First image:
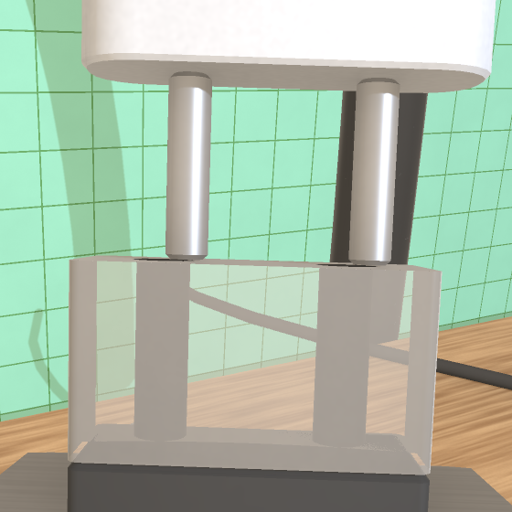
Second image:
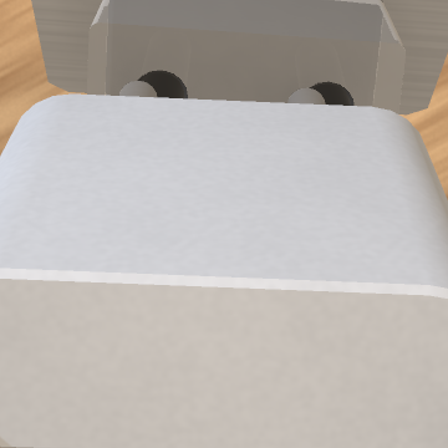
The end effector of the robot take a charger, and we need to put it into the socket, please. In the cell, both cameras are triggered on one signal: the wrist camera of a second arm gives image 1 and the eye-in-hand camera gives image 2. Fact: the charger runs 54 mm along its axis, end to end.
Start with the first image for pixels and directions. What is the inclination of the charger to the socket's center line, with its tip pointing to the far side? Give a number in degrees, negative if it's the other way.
0
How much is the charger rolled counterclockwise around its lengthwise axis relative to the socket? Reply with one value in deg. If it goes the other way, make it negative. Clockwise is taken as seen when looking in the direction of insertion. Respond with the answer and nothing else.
2
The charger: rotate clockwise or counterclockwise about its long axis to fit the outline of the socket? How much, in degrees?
2 degrees clockwise
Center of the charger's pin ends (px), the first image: (278, 261)
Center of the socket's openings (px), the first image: (254, 262)
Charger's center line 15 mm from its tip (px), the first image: (283, 113)
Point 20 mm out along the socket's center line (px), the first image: (261, 64)
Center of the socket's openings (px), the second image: (243, 102)
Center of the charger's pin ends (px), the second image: (222, 101)
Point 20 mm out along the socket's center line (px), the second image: (244, 173)
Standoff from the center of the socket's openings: 0 mm
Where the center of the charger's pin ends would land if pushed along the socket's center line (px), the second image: (222, 100)
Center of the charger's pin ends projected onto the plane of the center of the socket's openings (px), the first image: (278, 263)
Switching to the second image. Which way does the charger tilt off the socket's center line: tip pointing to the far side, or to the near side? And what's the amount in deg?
0 degrees
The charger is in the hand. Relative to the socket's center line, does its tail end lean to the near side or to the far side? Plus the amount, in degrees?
0 degrees
